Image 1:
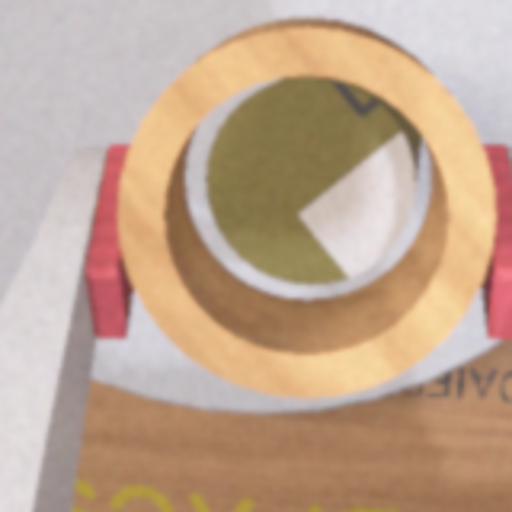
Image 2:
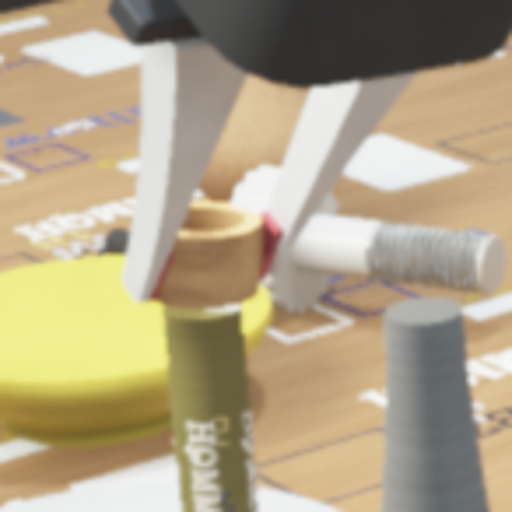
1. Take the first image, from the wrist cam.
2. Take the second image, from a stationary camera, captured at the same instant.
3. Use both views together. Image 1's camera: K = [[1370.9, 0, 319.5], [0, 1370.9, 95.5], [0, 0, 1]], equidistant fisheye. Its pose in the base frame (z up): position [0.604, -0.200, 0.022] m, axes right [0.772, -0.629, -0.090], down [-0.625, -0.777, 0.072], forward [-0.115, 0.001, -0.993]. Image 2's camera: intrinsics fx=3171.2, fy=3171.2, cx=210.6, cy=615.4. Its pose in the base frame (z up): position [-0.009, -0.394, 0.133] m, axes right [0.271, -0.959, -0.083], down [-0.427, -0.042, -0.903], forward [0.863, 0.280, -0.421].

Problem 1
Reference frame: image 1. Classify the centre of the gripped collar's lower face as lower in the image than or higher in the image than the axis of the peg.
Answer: higher
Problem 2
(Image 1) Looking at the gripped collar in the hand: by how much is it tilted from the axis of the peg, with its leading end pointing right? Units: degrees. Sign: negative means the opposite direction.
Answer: -5
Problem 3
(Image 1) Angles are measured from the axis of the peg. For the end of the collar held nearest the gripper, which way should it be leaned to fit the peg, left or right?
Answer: left
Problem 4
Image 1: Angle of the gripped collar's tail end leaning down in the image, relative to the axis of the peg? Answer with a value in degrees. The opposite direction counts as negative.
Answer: 2
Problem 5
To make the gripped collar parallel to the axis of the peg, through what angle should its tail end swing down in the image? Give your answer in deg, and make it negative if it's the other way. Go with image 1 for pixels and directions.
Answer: -2
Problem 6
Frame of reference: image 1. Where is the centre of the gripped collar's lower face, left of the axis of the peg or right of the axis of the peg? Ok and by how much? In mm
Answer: 0 mm
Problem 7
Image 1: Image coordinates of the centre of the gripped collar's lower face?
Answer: (308,179)
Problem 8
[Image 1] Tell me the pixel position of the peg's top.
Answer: (309,182)
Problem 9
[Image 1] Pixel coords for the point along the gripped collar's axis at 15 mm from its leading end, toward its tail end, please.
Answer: (306,217)
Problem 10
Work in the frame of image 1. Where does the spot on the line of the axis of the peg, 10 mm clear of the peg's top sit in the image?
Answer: (296,200)
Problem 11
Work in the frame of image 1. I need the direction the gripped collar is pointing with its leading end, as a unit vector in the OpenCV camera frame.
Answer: [0.00, -0.11, 0.99]
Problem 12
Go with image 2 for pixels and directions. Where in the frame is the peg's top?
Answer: (201,305)
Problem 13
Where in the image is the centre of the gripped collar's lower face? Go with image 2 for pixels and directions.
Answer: (199,290)
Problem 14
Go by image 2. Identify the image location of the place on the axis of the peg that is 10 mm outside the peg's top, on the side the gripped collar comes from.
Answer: (197,260)
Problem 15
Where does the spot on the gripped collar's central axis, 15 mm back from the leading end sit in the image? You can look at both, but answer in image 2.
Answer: (200,220)
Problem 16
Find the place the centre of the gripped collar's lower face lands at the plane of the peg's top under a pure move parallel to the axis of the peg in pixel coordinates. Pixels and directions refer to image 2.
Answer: (200,304)
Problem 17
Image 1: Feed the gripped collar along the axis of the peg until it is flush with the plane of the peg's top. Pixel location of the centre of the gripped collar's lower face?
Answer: (312,174)
